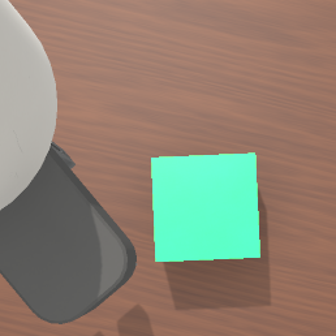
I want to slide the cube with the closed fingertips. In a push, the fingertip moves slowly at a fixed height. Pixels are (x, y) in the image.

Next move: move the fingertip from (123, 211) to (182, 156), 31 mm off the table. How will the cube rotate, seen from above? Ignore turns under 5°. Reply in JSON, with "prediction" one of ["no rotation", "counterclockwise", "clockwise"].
{"prediction": "clockwise"}
